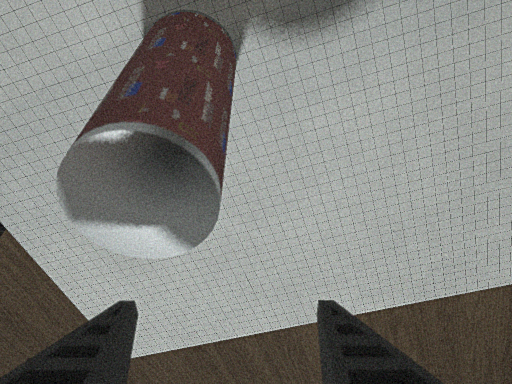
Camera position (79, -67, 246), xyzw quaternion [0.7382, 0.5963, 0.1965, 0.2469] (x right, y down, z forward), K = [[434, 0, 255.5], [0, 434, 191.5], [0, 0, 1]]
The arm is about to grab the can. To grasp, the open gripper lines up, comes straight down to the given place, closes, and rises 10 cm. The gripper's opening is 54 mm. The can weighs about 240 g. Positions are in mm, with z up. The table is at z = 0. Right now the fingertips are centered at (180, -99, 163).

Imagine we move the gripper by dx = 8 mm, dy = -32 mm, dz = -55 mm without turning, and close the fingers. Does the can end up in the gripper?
No.

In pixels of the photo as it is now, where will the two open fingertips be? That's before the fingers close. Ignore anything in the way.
(100, 224) and (229, 223)

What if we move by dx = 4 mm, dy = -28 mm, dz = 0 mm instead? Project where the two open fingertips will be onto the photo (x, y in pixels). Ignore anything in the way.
(59, 327) and (231, 327)

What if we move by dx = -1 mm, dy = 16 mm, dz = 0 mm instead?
(184, 297) and (369, 296)

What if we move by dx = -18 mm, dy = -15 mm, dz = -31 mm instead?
(95, 205) and (254, 204)
